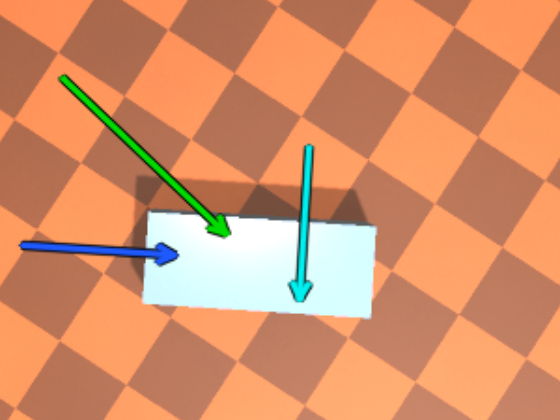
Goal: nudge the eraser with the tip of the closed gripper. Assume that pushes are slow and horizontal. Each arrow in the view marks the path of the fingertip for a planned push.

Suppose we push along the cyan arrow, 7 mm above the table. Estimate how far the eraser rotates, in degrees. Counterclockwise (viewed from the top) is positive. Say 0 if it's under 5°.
-42
